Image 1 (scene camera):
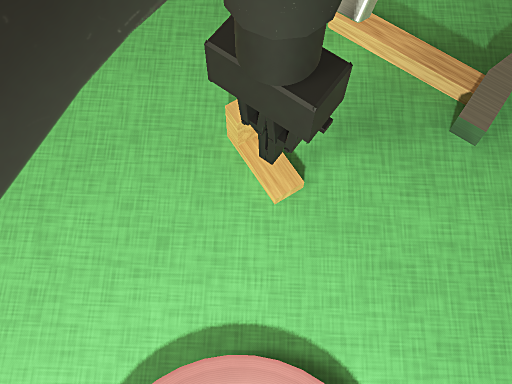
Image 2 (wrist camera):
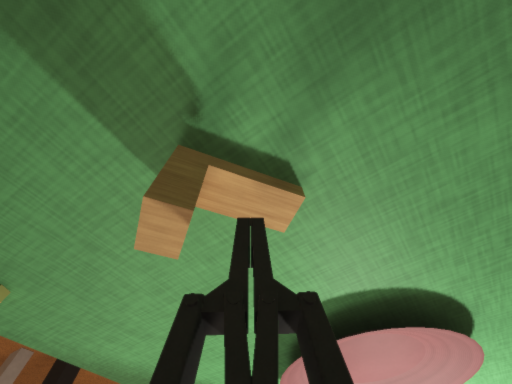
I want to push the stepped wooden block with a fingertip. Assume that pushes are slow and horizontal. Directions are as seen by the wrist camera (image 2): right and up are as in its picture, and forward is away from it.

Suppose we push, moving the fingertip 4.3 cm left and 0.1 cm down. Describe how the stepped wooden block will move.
It slides, and turns clockwise by about 10° (seen from above).

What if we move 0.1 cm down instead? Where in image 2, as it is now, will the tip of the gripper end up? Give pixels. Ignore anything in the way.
(250, 231)

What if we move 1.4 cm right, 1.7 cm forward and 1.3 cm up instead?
(273, 203)

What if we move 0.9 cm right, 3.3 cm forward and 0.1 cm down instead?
(264, 222)

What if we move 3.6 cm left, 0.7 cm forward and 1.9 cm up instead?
(189, 194)

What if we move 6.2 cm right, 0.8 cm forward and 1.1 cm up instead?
(355, 208)

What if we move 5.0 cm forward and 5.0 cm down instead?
(252, 283)
